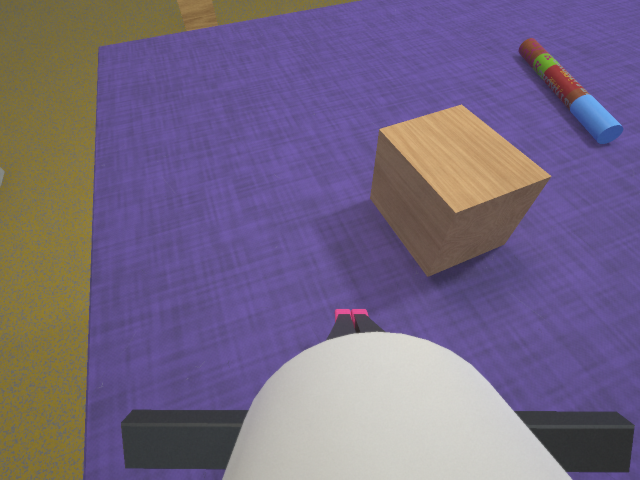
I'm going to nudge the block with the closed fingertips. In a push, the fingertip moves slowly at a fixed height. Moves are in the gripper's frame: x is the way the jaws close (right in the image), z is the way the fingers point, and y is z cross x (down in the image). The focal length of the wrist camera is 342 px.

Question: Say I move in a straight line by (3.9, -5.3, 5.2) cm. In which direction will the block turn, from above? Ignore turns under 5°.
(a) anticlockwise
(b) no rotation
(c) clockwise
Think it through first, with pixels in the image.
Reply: The push goes from (350, 322) to (411, 203).
In the image, it goes mostly up.
The center of mass is at (444, 189). Projected to the push's height, it's at (439, 202).
The push's line passes left of the center of mass.
Pushing up, left of the center of mass, turns it clockwise.
Answer: c

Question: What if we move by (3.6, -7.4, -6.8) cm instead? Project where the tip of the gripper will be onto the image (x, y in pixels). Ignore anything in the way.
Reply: (522, 129)

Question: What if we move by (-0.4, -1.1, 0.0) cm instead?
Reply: (341, 299)

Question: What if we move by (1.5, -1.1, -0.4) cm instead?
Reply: (385, 302)

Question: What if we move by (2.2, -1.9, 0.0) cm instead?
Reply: (399, 281)

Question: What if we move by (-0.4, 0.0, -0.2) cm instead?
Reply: (341, 324)

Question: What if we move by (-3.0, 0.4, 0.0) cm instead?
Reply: (286, 330)
